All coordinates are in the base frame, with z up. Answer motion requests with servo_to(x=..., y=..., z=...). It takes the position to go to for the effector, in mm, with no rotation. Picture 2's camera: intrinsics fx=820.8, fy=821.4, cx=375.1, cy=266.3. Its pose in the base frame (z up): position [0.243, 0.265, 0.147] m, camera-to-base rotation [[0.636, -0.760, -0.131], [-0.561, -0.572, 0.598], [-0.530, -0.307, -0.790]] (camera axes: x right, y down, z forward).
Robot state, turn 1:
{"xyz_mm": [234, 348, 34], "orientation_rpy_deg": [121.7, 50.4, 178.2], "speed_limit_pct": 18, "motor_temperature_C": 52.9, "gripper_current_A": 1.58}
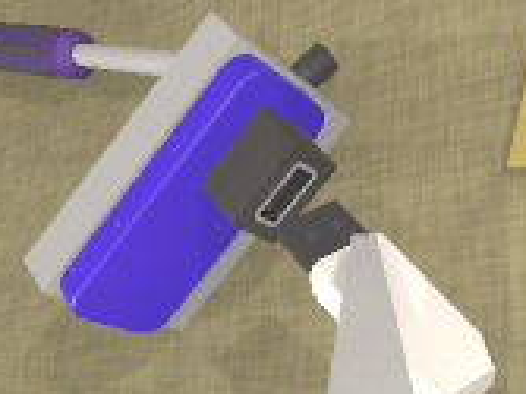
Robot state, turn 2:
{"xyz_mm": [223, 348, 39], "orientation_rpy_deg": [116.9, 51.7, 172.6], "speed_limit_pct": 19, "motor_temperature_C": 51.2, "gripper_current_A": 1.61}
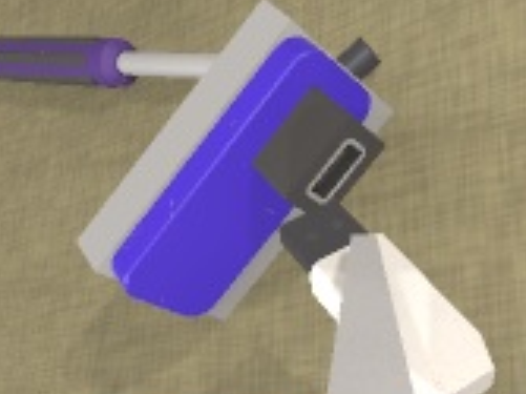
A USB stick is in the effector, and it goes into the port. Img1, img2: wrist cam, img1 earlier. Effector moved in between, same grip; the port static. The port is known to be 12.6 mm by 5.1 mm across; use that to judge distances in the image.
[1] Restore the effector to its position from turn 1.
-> servo_to(x=234, y=348, z=34)
